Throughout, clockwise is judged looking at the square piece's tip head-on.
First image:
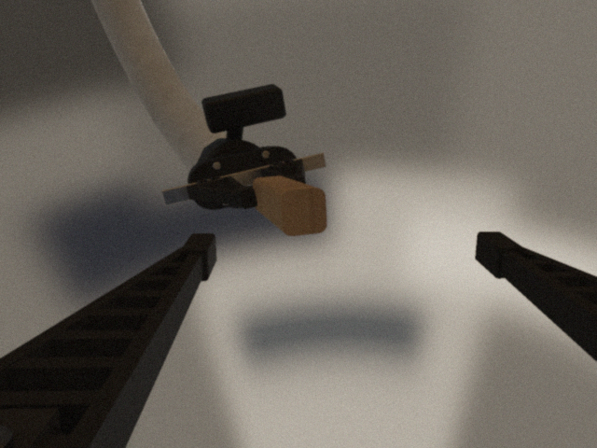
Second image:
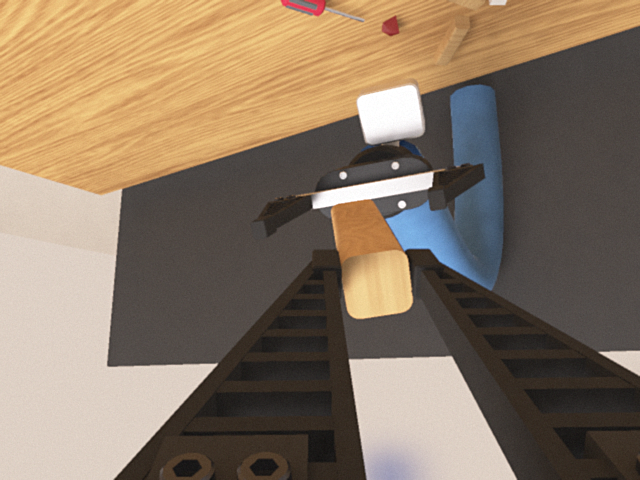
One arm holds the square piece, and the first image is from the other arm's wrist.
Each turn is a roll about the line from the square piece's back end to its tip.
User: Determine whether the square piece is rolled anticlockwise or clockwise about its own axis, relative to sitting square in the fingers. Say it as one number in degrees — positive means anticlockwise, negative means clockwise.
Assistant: -9
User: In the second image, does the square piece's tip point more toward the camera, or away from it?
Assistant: away
